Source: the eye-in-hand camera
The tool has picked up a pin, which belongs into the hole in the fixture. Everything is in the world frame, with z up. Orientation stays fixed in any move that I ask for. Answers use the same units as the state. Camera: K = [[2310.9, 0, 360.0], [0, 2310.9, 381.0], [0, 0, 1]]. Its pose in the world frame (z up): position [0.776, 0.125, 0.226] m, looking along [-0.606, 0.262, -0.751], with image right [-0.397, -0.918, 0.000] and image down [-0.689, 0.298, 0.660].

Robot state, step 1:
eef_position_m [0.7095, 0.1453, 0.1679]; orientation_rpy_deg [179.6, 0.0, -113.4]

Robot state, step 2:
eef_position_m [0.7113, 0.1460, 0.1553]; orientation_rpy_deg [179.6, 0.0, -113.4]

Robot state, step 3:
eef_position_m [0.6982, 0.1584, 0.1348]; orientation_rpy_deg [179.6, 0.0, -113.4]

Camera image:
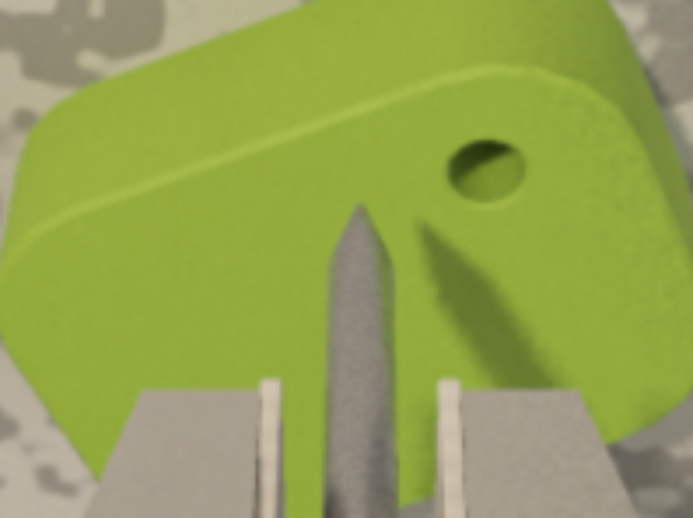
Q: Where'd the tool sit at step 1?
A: [0.7095, 0.1453, 0.1679]
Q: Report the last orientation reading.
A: [179.6, 0.0, -113.4]
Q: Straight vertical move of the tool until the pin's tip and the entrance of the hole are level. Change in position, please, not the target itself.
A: [0.0000, 0.0000, -0.0080]
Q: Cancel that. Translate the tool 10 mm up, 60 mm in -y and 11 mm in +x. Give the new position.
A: [0.7092, 0.0984, 0.1448]
